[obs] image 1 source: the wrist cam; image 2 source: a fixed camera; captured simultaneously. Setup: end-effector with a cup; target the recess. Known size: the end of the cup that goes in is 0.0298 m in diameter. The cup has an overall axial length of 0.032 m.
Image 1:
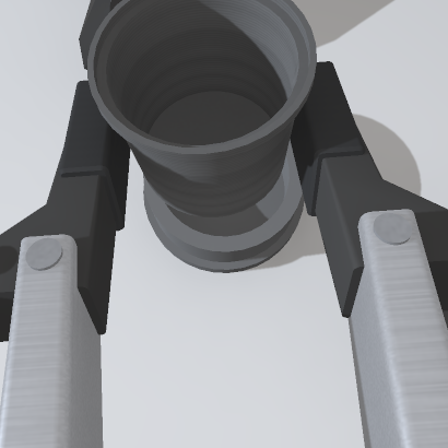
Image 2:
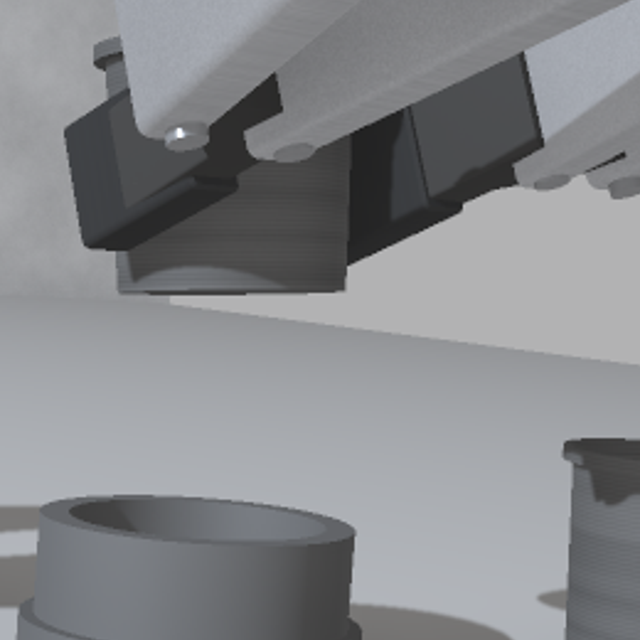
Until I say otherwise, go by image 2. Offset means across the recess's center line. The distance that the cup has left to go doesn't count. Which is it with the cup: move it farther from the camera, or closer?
Move it farther from the camera, 6.7 mm.

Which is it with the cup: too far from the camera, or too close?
Too close to the camera, 6.7 mm.

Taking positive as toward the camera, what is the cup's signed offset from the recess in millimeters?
+6.7 mm

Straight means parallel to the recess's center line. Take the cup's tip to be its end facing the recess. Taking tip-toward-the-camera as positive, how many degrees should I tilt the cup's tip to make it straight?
-3 degrees

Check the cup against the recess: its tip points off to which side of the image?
Right

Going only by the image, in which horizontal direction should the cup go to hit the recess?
Leftward

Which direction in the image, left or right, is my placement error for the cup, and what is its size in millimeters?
Right, 2.3 mm

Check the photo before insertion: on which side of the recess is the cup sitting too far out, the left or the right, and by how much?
The right, 2.3 mm
